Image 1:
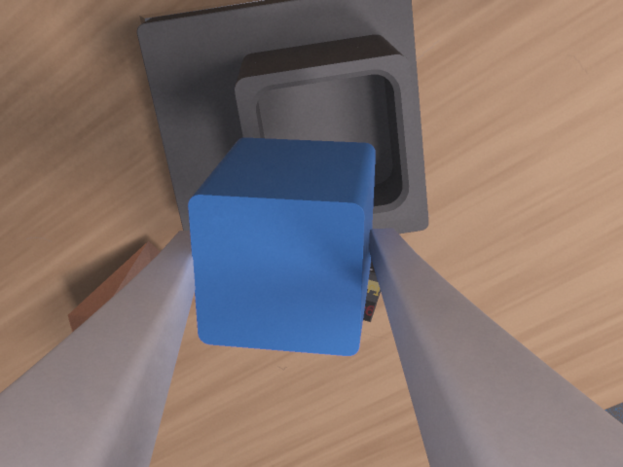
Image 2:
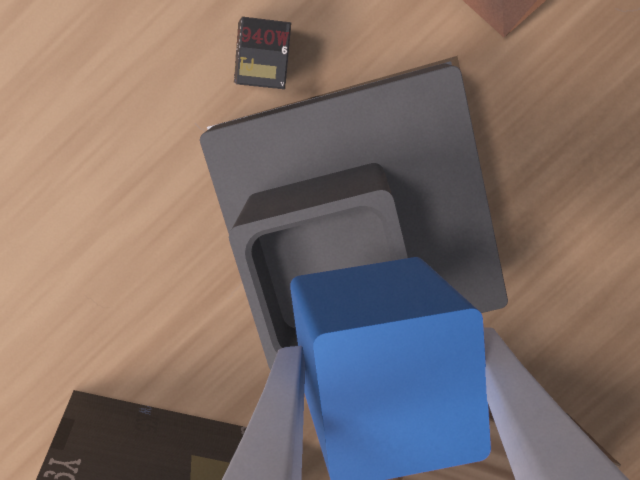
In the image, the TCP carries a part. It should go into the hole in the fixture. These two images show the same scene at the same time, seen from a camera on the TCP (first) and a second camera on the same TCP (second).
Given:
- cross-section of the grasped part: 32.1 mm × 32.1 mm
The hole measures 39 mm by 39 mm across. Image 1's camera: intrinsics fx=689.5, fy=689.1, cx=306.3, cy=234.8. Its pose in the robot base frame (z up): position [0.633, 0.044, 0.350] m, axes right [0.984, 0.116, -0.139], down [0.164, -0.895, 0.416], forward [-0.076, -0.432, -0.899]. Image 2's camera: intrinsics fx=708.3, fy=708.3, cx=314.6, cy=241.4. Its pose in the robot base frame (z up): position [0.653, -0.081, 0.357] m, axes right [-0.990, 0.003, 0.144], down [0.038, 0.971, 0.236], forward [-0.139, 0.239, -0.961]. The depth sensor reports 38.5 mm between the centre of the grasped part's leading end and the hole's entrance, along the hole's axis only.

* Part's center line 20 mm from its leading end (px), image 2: (384, 364)
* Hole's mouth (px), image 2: (328, 286)
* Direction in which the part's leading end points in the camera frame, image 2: [-0.15, -0.24, 0.96]
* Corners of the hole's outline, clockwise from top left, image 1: (252, 93), (393, 72), (405, 204), (275, 223)
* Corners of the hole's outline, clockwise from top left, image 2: (245, 240), (378, 207), (409, 331), (282, 360)
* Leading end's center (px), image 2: (364, 330)
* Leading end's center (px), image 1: (304, 206)
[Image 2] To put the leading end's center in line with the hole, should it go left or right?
Left
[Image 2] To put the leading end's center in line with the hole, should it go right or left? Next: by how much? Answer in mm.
9.0 mm left
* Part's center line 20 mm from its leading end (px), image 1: (290, 241)
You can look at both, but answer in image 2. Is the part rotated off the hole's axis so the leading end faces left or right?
Left
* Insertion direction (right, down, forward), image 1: [-0.04, -0.40, 0.92]
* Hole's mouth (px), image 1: (331, 151)
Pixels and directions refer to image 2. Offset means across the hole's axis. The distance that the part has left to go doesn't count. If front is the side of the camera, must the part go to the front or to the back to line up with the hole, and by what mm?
To the back, 2.8 mm.
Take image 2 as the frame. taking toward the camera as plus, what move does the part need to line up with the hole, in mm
-2.8 mm
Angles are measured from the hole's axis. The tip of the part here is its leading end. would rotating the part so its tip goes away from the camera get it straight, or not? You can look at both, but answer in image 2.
no
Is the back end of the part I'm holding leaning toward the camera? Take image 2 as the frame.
Yes.
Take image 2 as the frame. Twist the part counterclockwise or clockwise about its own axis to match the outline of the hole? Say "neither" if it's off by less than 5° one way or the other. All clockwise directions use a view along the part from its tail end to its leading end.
Counterclockwise
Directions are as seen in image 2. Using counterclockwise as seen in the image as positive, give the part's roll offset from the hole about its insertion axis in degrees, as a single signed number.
-8
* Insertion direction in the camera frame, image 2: [0.03, -0.28, 0.96]
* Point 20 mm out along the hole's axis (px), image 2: (327, 312)
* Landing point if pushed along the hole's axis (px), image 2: (359, 276)
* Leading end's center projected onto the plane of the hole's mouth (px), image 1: (299, 158)
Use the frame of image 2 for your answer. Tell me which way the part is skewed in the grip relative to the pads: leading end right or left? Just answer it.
Left
